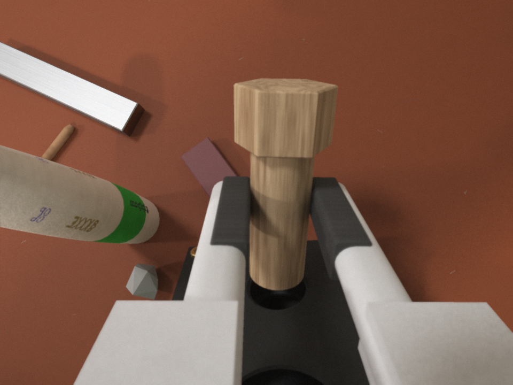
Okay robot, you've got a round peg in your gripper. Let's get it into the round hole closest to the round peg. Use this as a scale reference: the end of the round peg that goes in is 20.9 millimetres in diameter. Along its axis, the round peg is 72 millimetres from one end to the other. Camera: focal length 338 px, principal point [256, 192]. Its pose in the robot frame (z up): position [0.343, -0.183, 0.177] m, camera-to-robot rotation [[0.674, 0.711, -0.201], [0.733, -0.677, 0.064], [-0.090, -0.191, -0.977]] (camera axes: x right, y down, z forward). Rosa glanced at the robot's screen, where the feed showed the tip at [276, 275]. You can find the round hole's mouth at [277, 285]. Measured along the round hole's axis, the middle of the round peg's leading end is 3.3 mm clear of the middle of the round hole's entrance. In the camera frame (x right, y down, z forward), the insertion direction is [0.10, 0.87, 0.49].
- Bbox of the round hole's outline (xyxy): [249, 266, 305, 307]
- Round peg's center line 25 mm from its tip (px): [279, 219]
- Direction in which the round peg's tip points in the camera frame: [-0.01, 0.90, 0.43]
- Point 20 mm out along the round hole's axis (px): [273, 244]
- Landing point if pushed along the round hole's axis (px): [276, 281]
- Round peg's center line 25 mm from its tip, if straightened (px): [271, 222]
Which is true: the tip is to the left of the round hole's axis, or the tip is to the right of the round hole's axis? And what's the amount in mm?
0.1 mm left
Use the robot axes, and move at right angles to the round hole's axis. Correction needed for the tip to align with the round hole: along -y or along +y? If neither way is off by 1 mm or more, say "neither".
neither
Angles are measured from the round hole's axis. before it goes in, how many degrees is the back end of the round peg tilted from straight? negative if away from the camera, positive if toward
-4°
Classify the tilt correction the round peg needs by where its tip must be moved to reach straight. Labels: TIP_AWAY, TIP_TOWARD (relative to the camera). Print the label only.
TIP_AWAY
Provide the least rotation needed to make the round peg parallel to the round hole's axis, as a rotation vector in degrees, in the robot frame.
[6, 1, 5]
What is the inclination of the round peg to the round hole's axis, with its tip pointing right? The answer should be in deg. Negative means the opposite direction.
-6
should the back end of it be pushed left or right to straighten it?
left
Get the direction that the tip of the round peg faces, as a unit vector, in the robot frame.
[0.55, -0.59, -0.59]
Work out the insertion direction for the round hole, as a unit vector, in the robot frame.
[0.58, -0.48, -0.65]
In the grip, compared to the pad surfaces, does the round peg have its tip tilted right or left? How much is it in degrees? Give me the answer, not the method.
0 degrees
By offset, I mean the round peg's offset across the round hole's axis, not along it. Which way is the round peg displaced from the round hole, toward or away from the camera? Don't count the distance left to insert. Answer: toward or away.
away
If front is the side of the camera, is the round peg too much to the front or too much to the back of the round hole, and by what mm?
Too much to the back, 1.9 mm.
